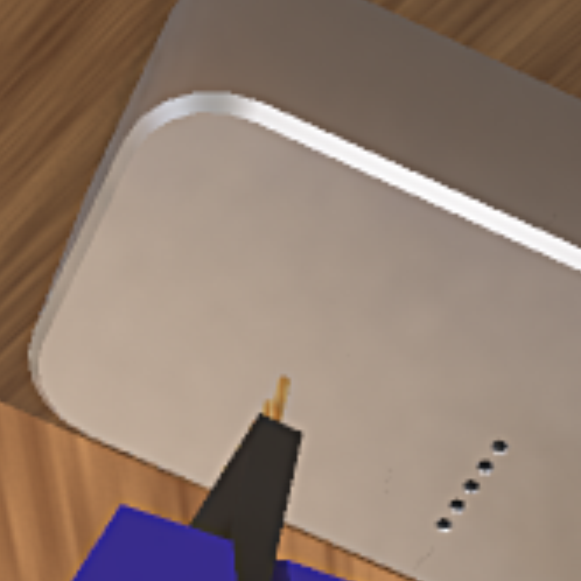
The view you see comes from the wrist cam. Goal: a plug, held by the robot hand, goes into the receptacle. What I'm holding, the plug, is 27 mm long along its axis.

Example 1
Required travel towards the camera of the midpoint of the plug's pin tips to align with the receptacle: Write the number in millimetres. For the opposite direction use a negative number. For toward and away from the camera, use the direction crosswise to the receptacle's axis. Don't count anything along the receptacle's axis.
-15.6
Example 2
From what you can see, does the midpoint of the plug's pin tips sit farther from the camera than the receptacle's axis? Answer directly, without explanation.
No
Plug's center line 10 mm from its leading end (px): [235, 509]
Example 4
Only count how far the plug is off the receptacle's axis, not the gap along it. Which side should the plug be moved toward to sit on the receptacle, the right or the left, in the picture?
right
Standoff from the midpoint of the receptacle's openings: 16.0 mm
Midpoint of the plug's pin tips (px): [255, 427]
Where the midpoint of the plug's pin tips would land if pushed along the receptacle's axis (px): [283, 309]
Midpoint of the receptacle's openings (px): [471, 486]
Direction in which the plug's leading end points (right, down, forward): [0.21, -0.64, 0.73]
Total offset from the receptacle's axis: 23.8 mm
